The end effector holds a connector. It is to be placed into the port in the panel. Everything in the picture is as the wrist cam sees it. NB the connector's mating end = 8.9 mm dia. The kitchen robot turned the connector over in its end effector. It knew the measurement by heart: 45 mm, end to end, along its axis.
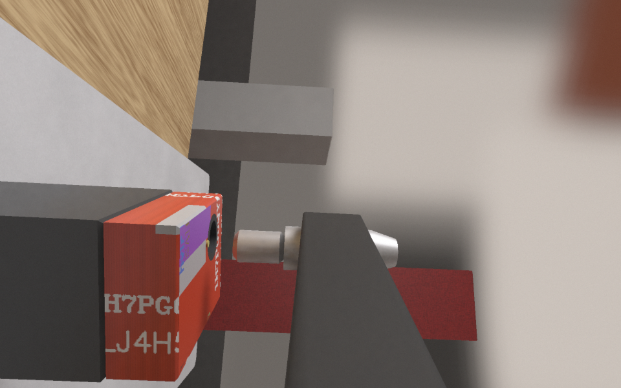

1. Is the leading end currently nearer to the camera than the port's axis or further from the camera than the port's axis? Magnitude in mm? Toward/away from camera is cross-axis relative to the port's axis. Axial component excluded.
Nearer, 5.6 mm
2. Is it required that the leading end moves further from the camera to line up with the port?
Yes
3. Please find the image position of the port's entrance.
[212, 237]
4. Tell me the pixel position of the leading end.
[234, 245]
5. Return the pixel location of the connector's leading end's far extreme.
[236, 245]
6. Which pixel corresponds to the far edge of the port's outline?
[216, 237]
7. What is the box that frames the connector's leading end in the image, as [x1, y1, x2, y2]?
[232, 234, 236, 256]
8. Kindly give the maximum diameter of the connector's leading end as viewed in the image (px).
22 px
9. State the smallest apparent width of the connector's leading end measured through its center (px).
3 px
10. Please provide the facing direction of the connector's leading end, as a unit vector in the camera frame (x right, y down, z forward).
[-1.00, -0.05, -0.03]
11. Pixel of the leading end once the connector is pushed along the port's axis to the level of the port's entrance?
[208, 244]
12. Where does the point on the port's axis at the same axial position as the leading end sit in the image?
[237, 238]
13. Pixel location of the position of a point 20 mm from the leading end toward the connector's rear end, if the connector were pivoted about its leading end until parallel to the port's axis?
[306, 248]
